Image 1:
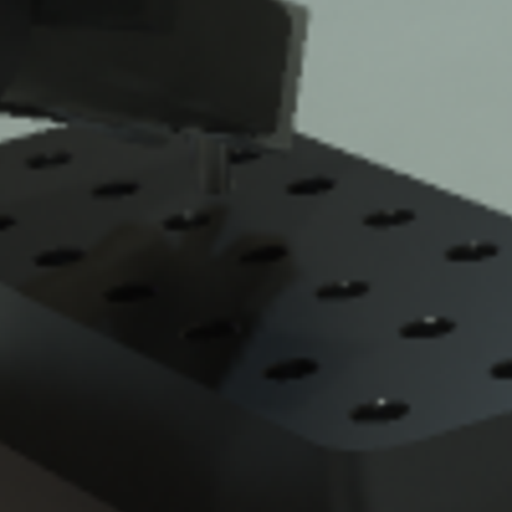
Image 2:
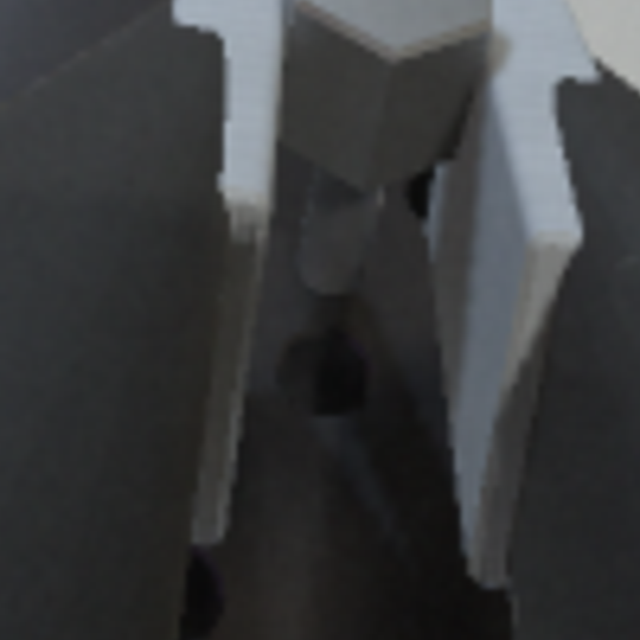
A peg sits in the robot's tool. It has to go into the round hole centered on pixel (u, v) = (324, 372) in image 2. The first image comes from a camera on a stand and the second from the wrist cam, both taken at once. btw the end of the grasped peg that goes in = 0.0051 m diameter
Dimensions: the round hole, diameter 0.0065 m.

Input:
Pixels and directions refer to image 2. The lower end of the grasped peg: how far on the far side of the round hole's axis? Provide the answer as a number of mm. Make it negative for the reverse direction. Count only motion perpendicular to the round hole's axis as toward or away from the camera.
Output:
7.3
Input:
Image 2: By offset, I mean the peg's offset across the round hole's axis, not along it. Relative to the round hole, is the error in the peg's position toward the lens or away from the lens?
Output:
Away from the lens
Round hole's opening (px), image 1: [186, 221]
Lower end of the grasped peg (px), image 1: [213, 189]
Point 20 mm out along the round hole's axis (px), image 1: [165, 73]
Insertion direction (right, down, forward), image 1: [0.11, 0.87, 0.48]
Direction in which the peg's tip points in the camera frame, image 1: [0.11, 0.87, 0.48]
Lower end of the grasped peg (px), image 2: [331, 268]
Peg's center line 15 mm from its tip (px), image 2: [357, 143]
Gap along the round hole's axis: 2.0 mm
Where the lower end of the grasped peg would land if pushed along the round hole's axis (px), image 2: [327, 283]
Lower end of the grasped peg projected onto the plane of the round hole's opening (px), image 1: [215, 203]
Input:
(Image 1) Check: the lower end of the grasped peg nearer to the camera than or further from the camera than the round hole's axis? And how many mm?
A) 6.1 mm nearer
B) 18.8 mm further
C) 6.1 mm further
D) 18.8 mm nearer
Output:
C
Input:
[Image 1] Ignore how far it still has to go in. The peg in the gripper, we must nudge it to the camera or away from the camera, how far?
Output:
To the camera, 6.1 mm.
